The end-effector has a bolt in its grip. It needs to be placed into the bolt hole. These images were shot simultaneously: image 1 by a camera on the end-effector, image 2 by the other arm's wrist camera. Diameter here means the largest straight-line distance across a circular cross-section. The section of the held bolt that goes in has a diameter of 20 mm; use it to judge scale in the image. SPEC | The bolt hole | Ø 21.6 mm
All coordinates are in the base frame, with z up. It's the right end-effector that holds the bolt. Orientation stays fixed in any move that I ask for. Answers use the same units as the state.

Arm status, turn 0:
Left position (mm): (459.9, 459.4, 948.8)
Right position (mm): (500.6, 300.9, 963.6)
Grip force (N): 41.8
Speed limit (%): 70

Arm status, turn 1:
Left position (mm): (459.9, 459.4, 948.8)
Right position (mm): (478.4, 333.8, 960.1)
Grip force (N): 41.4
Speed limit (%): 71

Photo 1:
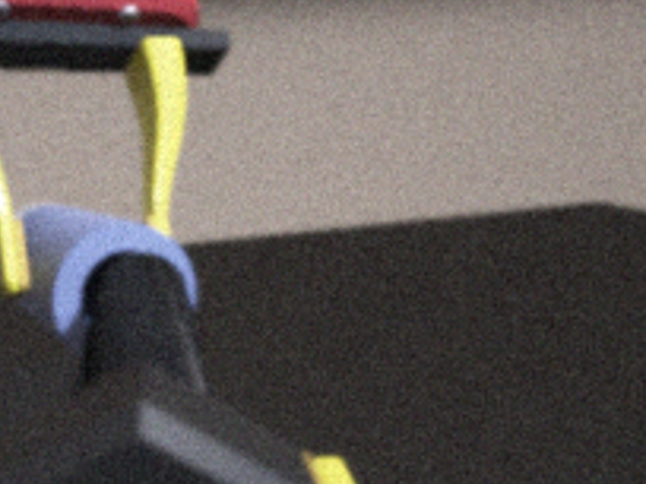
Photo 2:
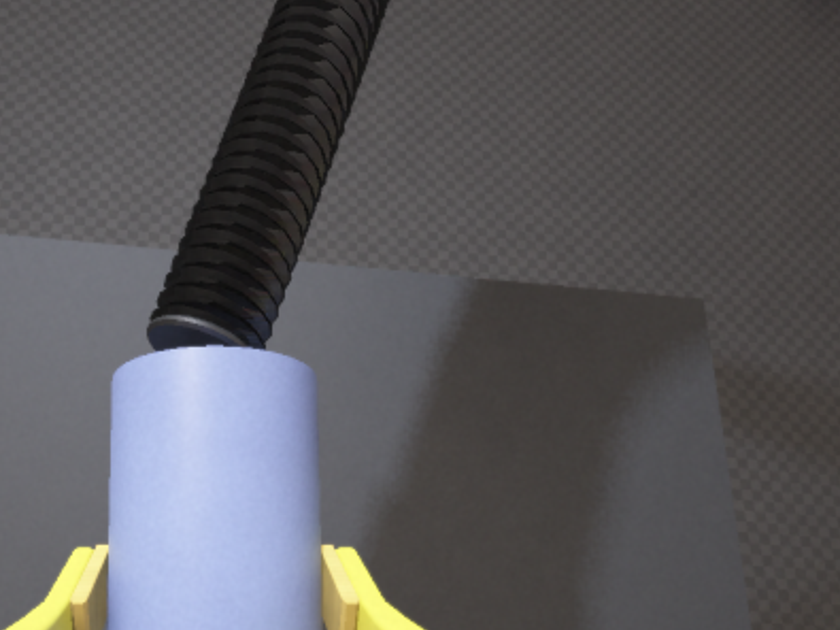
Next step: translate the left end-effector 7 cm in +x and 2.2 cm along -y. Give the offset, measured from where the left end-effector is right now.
(70.0, -22.0, 0.0)
